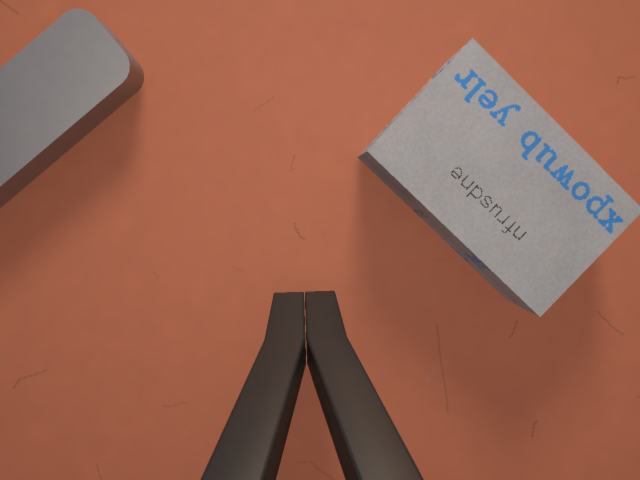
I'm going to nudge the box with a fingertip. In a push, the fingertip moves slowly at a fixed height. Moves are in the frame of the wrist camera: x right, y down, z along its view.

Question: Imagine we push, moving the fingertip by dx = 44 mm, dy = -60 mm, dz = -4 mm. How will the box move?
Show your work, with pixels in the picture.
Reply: The push goes from (304, 306) to (470, 82).
In the picture, it goes mostly up.
The center of mass is at (491, 181).
The push's line passes left of the center of mass.
Pushing up, left of the center of mass, turns it clockwise.
Answer: It slides, and turns clockwise by about 50° (seen from above).

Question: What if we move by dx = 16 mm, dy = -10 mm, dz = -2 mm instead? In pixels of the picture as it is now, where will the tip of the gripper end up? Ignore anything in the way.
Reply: (364, 269)
